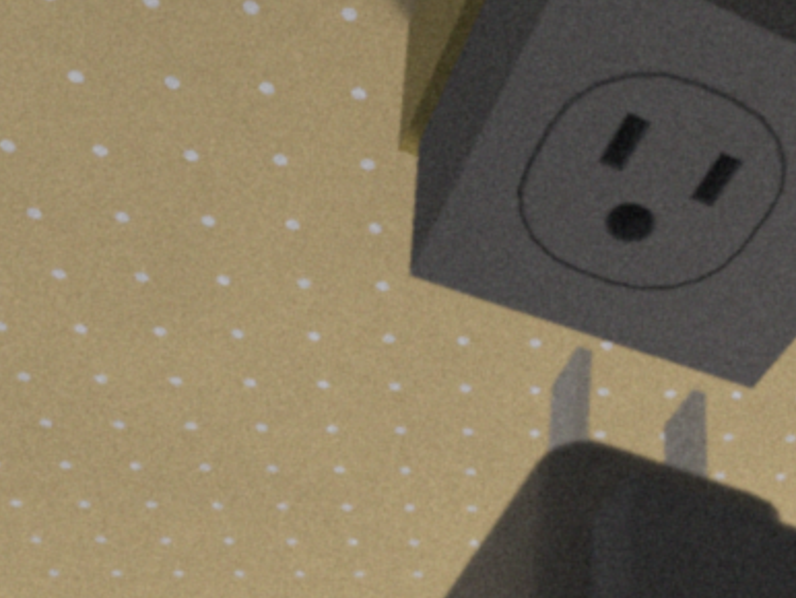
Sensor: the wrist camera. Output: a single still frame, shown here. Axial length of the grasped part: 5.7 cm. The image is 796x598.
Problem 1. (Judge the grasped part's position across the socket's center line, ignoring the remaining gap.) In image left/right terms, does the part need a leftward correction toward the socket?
No
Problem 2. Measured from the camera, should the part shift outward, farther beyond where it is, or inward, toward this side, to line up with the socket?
Outward
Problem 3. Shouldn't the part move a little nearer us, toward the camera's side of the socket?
No
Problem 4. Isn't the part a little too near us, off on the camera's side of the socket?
Yes
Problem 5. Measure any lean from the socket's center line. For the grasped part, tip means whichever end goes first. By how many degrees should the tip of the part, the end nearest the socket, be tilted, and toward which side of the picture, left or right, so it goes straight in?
3° to the left
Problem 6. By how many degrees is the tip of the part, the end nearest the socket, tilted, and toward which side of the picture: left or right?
3° to the right
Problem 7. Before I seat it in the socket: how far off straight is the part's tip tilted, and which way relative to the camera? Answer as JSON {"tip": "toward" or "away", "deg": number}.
{"tip": "away", "deg": 3}
